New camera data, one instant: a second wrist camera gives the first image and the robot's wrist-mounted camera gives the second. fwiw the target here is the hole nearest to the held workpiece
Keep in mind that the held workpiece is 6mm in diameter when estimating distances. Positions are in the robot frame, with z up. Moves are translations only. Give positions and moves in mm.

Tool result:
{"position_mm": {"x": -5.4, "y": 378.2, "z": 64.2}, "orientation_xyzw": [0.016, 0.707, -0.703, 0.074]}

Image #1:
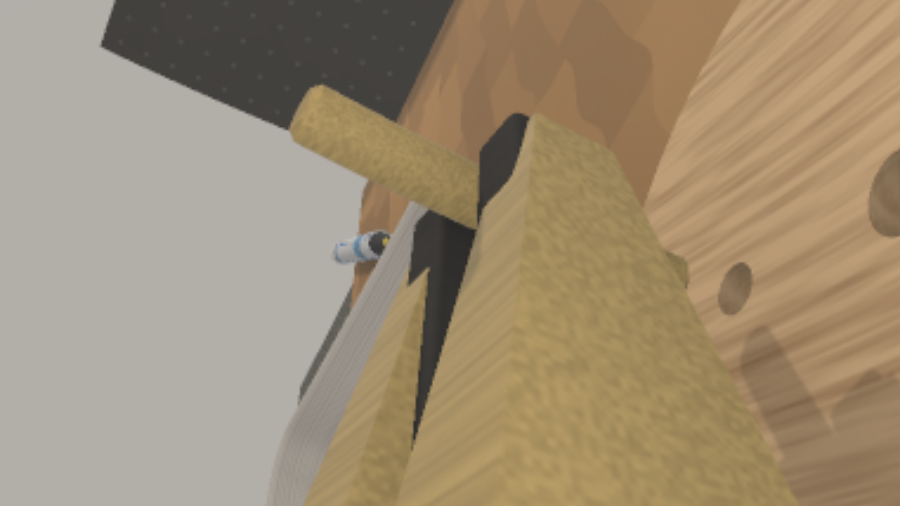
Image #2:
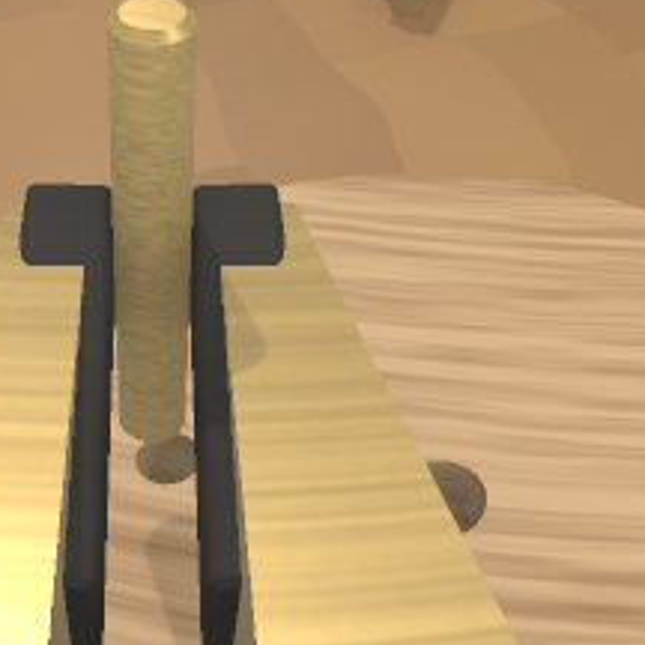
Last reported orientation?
[0.016, 0.707, -0.703, 0.074]

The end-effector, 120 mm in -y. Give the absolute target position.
{"x": -5.4, "y": 258.2, "z": 64.2}

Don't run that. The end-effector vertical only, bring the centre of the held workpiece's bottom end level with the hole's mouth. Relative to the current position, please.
{"x": 0.0, "y": 0.0, "z": -8.1}
